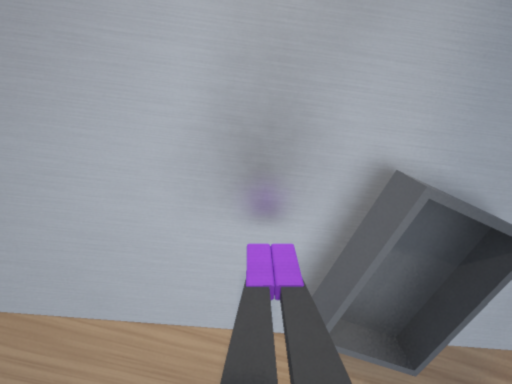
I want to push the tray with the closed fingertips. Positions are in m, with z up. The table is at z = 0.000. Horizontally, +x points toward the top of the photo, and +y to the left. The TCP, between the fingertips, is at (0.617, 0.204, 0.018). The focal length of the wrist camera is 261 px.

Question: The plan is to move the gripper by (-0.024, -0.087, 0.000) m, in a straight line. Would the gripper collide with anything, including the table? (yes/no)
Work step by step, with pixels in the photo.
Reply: Path of the gripper's tip: (270, 250) to (439, 287)
Height above the table: 0.018 m to 0.018 m
After 0.033 m, a finger hits the tray at (360, 279).
Answer: yes
